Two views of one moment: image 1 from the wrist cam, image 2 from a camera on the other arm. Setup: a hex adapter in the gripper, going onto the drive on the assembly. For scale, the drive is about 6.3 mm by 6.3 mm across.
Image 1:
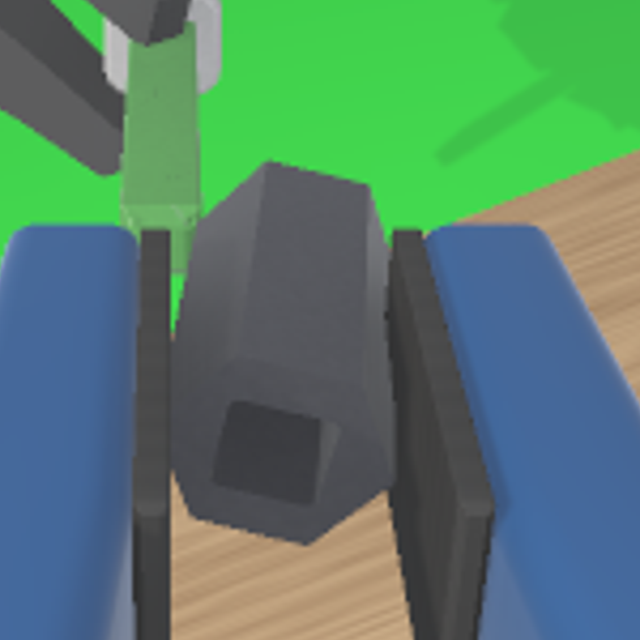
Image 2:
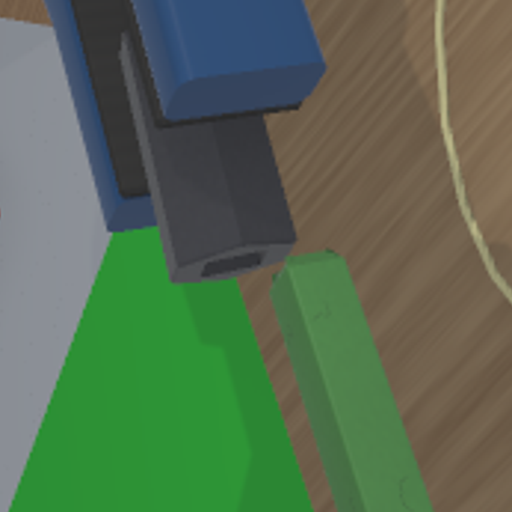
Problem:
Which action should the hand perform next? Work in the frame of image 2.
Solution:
Swing the hex adapter's rear end 3° to the left and 7° away from the viewer, pivoting on its leading end. Roll it 12° anticlockwise, as seen from its rear end. Shift the hex adapter 7 mm to the right and 8 mm toward the viewer. Then slide it straight on.

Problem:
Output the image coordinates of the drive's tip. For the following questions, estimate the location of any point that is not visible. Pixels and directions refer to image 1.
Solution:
(160, 248)

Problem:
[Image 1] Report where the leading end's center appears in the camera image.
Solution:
(296, 244)

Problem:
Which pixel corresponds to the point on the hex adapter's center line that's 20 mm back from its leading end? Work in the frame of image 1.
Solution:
(278, 410)

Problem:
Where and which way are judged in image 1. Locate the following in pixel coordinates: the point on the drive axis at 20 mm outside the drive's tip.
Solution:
(159, 407)

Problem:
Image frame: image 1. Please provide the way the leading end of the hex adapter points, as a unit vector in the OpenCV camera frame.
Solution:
[0.13, -0.50, 0.86]

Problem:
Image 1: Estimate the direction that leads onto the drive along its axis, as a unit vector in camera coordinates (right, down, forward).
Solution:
[0.00, -0.50, 0.87]

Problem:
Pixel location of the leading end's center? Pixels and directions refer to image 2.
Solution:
(233, 263)

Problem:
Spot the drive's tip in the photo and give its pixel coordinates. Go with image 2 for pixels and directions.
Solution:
(301, 261)

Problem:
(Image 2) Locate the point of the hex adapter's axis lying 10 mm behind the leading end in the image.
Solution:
(208, 163)

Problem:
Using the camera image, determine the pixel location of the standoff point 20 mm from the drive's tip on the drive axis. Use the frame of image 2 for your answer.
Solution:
(238, 69)

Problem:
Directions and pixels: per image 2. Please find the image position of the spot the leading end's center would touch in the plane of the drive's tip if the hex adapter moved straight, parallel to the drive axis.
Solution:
(246, 306)

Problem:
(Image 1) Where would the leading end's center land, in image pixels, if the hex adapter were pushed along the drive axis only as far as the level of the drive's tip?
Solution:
(292, 215)
